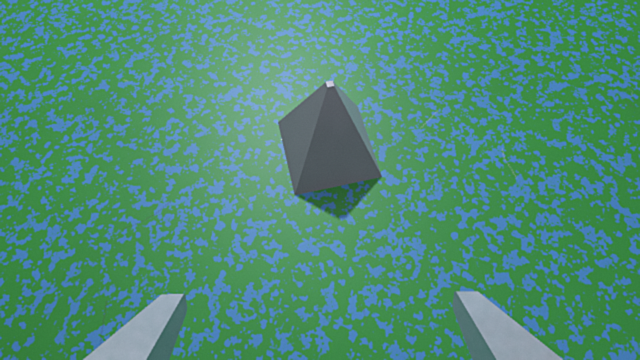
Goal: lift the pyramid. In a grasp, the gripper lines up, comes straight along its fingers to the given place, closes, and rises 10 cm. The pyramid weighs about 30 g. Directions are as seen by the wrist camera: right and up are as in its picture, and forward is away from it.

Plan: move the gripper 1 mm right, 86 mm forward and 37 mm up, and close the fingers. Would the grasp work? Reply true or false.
false
